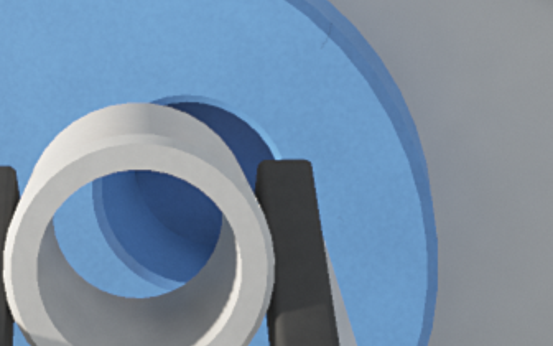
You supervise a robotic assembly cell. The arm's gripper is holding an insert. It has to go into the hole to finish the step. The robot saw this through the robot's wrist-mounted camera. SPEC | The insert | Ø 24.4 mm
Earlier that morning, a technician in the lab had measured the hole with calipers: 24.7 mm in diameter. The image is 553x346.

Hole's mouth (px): [189, 195]
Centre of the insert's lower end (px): [137, 215]
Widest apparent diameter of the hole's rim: 188 px
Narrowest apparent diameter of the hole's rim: 177 px
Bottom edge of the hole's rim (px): [188, 286]
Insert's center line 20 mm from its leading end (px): [138, 269]
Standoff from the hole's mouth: 27.5 mm
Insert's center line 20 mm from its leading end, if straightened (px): [86, 269]
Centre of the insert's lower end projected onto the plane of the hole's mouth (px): [185, 163]
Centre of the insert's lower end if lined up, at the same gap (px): [142, 253]

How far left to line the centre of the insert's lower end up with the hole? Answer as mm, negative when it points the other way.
-0.5

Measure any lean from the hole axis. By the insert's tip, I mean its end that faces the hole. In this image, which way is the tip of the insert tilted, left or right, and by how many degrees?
Left, 14 degrees

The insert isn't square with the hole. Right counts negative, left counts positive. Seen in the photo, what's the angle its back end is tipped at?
-14°

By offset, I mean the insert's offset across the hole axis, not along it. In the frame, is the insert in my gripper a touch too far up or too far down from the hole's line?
up

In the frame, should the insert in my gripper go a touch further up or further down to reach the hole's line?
down
